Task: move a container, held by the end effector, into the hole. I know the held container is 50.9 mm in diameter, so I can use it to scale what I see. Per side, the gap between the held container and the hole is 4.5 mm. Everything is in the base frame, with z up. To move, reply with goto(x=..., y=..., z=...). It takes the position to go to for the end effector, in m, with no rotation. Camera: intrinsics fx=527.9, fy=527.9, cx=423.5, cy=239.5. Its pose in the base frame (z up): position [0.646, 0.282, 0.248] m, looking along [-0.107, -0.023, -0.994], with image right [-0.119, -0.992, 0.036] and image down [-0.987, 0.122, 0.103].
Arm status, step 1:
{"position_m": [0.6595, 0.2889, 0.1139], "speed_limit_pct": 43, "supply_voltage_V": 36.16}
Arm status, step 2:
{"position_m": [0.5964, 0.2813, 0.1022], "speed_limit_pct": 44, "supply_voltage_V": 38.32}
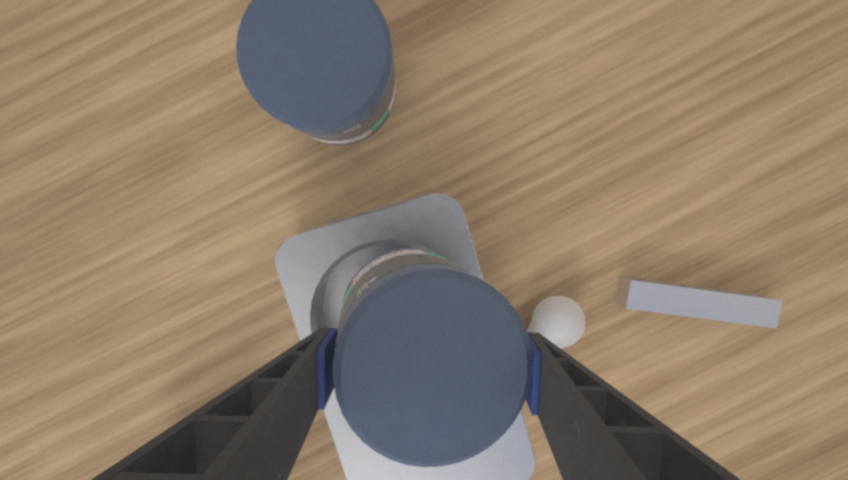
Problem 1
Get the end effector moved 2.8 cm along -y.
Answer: goto(x=0.5964, y=0.2533, z=0.1022)
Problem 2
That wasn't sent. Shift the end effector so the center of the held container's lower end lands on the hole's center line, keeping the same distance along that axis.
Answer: goto(x=0.5930, y=0.2888, z=0.1022)
